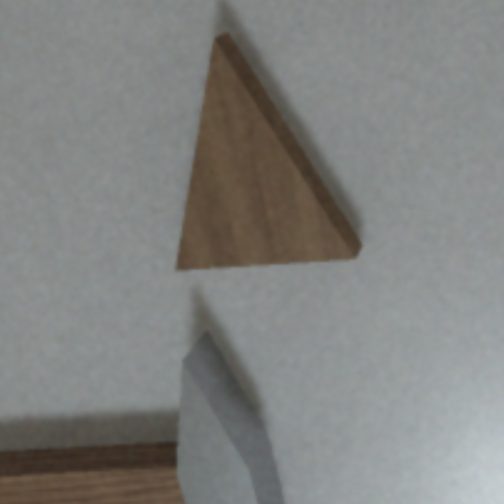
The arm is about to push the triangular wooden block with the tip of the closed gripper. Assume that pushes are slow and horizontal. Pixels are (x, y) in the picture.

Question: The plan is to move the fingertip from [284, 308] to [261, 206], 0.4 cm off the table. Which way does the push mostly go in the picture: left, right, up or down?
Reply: up

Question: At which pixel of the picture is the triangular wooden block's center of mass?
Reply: [255, 188]

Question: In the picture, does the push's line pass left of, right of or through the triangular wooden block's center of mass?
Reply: Through it

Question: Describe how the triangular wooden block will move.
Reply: It slides along with almost no turn.
